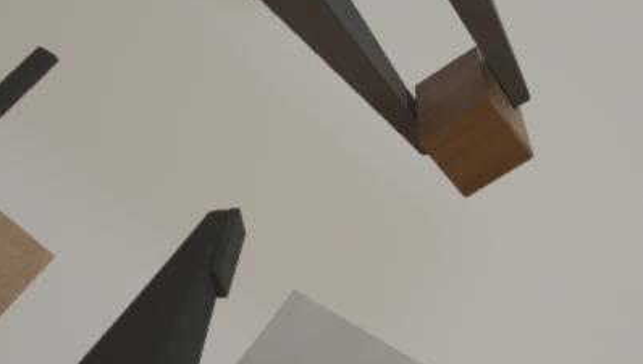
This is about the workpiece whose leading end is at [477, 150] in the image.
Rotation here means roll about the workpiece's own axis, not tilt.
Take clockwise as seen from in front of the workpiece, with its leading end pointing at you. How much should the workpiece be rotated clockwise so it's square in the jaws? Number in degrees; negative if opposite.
5
